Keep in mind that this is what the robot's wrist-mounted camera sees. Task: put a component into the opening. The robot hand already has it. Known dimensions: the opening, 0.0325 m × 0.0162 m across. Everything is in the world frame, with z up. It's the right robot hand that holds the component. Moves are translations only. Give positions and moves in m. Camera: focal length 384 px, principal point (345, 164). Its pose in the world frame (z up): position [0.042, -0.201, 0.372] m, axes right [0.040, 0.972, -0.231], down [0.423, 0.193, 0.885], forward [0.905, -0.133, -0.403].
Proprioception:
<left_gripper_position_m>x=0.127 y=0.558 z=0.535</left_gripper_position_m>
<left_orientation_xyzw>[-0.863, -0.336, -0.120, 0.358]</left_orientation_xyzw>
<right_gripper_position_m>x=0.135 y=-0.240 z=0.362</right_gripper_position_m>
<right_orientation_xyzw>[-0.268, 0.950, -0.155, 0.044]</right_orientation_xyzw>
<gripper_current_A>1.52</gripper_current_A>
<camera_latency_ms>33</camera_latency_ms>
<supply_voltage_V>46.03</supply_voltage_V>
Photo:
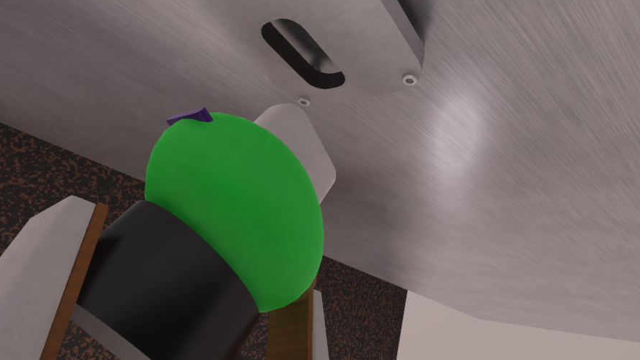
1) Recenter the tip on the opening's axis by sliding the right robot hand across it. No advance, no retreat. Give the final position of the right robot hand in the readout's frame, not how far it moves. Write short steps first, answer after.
Now at x=0.135 y=-0.240 z=0.362
Move by x=-0.009 y=-0.006 z=0.000
x: 0.135 - 0.009 = 0.126
y: -0.240 - 0.006 = -0.246
z: 0.362 + 0.000 = 0.362
So: x=0.126 y=-0.246 z=0.362

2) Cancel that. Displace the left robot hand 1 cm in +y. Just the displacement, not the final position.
x=0.000 y=0.010 z=0.000

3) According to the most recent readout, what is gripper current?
1.52 A
